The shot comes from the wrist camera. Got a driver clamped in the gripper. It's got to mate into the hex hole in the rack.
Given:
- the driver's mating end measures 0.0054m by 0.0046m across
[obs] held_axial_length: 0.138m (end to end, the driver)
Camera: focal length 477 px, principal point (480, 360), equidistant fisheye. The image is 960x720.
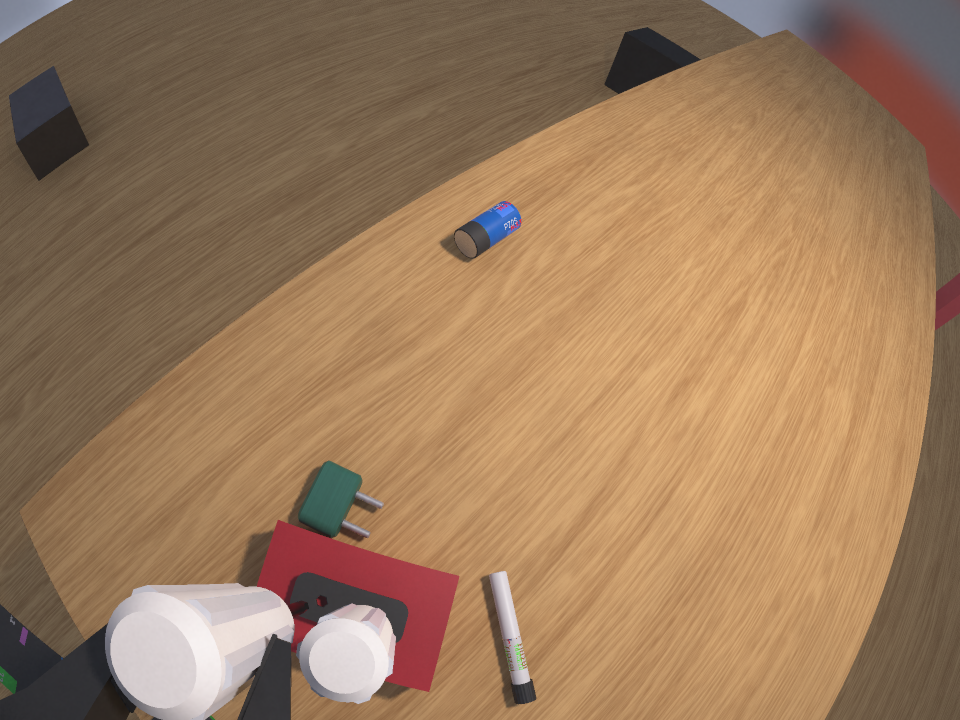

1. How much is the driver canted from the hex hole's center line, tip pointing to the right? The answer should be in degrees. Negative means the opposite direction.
-1
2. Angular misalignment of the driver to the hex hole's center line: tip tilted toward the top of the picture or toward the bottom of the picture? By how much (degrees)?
Up, 1 deg
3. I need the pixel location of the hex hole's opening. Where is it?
(321, 601)
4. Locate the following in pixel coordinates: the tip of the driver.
(303, 606)
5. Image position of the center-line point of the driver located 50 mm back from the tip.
(276, 616)
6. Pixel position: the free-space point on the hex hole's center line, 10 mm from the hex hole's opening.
(318, 602)
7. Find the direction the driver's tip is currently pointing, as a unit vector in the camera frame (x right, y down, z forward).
[-0.18, 0.42, 0.89]
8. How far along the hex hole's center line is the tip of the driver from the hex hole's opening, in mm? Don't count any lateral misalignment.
Hard to tell when looking along the axis: roughly 34 to 60 mm. A look from the side would settle it.
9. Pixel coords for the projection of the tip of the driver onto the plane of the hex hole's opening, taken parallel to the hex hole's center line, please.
(318, 602)
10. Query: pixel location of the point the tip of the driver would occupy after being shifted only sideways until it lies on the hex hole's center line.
(306, 605)
